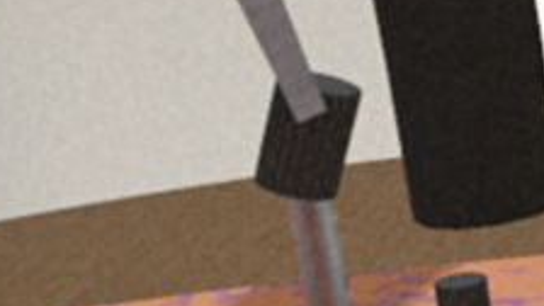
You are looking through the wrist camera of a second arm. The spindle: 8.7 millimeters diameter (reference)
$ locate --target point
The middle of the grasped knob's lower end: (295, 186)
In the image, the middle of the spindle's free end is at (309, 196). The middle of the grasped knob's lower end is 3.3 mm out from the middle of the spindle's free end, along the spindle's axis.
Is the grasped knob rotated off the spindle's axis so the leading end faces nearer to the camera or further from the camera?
further

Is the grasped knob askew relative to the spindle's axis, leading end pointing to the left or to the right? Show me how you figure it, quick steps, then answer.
Leading end at (295, 186)
10 mm back along its center line: (307, 134)
If it were straight, that would be at (285, 133)
The difference has a component of 21.4 px to the right
At about 5.65 px/mm, that's 21.4 / 5.65 = 3.8 mm
Its back end leans asin(3.8 / 10) = 22° that way, so its leading end points to the left
So: left
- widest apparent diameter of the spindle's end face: 47 px
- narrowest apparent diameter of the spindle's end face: 9 px
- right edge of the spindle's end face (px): (332, 191)
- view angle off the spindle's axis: 79 degrees
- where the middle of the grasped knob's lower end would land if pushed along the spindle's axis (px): (298, 203)
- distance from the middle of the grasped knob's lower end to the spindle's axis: 5.1 mm
